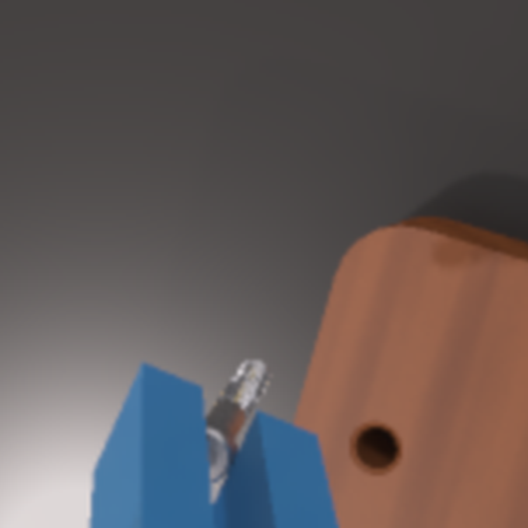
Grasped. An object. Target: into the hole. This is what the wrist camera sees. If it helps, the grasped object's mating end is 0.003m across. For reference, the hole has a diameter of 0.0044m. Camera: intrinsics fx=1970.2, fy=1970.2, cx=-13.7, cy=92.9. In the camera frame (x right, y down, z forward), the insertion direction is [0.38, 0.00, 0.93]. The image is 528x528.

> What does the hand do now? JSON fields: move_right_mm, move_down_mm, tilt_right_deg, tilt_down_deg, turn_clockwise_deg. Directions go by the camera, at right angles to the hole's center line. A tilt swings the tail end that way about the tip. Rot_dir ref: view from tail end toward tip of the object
{"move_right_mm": 5.0, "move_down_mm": 11.2, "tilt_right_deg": -4, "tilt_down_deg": -8, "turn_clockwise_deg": 0}
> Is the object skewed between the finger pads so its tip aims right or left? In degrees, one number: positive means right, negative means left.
14
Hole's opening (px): (375, 448)
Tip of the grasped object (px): (254, 375)
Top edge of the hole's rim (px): (375, 427)
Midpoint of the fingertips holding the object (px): (204, 447)
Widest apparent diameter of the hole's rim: 44 px
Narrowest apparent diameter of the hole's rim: 41 px
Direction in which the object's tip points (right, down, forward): [0.31, -0.15, 0.94]
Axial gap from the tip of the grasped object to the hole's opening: 29.5 mm
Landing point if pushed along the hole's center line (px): (326, 336)
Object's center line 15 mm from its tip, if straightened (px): (208, 400)
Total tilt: 9 degrees
